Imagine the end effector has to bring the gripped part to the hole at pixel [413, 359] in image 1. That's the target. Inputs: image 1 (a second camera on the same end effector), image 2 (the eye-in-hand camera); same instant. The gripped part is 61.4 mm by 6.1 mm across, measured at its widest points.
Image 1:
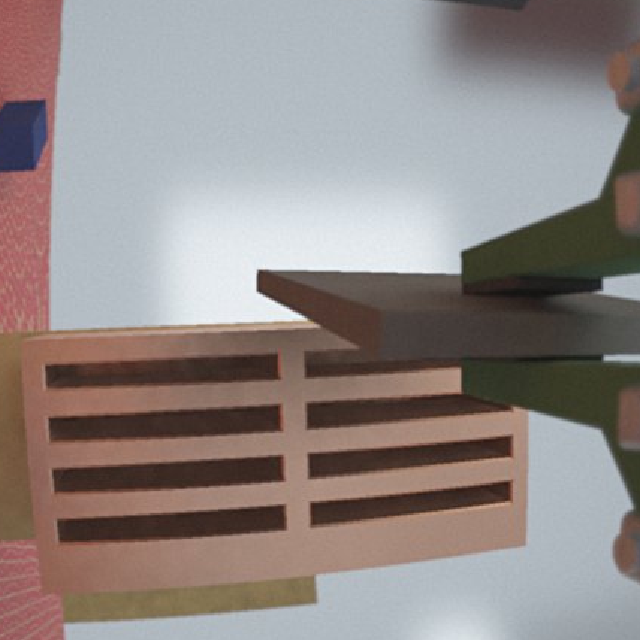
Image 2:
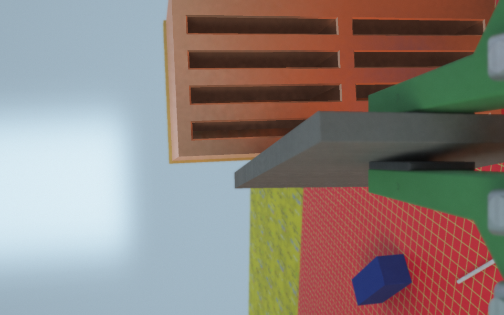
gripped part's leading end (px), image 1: x=370, y=282
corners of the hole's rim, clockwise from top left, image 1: x=305, y=352, x=510, y=342, x=511, y=364, x=306, y=376
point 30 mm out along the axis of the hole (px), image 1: x=458, y=366
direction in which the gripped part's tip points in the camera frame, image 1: [-0.20, -0.15, 0.97]
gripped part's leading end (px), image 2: x=311, y=179
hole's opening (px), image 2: x=269, y=128
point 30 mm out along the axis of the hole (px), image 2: x=290, y=120
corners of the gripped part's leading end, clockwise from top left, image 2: x=234, y=172, x=383, y=171, x=384, y=186, x=234, y=188
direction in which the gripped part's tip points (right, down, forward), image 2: [-0.19, 0.15, 0.97]
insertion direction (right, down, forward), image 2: [-0.20, 0.03, 0.98]
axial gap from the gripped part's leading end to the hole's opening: 7.0 mm
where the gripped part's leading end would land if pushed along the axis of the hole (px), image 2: x=306, y=179
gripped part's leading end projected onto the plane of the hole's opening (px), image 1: x=363, y=283
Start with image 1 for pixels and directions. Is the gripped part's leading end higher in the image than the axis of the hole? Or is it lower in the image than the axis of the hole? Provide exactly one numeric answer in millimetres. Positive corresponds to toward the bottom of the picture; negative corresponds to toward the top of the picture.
-20.5
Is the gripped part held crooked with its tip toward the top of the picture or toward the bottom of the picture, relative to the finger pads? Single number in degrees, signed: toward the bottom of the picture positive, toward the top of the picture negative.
-8
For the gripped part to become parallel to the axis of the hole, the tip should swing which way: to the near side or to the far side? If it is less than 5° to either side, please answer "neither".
neither
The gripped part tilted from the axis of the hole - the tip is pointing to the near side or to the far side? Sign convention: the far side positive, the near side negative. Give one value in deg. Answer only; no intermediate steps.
0
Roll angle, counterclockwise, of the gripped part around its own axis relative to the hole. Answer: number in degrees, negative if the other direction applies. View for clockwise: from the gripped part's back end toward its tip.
-2
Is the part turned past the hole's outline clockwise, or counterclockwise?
clockwise
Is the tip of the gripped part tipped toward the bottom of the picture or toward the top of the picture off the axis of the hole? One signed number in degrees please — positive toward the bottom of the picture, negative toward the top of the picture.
-6
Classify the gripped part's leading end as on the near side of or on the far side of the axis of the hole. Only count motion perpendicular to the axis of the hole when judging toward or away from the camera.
near side
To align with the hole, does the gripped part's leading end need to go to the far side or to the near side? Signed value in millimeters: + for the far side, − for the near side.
15.5
